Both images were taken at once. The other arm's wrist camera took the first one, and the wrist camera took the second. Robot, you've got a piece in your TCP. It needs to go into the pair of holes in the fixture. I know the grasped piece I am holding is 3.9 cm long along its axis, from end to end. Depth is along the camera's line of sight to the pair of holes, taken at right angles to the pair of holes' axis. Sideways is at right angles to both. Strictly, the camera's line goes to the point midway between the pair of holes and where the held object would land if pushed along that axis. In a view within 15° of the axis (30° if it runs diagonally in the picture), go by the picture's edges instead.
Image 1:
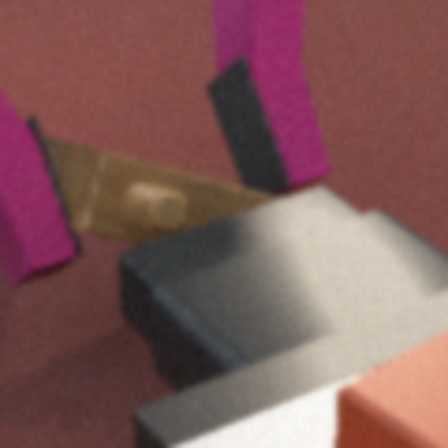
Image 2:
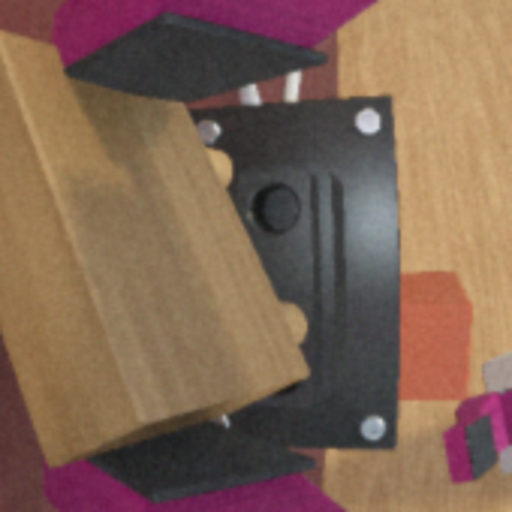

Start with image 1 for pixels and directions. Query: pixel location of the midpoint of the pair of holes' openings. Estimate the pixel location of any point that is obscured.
[225, 250]
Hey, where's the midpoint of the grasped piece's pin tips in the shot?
[241, 231]
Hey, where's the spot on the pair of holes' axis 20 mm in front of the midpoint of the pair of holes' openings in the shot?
[154, 191]
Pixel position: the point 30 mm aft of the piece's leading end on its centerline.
[158, 205]
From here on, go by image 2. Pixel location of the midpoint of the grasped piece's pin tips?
[250, 246]
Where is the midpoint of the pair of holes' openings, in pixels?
[276, 291]
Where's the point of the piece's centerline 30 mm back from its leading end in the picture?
[89, 239]
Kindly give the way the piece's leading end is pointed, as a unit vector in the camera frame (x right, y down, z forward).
[0.66, -0.01, 0.75]
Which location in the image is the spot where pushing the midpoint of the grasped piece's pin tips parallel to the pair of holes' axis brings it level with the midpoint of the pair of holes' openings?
[259, 244]
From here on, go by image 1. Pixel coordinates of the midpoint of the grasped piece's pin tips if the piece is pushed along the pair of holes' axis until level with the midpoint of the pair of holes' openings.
[265, 250]
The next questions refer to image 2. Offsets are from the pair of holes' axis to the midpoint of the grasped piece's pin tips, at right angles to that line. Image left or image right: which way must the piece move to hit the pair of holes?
Image right
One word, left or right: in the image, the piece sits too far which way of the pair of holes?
left
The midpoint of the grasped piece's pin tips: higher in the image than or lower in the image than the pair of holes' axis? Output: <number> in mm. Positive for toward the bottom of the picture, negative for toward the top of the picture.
-6.4
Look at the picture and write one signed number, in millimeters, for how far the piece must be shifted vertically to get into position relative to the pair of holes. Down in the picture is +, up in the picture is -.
+6.4 mm
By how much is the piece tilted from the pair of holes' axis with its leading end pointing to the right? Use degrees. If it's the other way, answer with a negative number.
19
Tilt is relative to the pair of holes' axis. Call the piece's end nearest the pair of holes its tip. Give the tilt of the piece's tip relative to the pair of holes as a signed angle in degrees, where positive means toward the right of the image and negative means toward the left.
+19°
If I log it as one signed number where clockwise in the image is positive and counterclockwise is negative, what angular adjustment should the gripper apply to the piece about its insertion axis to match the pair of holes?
28°
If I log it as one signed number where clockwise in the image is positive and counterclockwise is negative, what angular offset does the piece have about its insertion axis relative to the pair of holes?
-28°
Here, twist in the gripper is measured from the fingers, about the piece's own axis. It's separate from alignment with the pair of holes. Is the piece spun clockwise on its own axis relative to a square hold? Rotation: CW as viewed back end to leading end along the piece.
No
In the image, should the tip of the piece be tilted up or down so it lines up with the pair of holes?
up
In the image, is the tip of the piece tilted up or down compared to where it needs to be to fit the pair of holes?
down
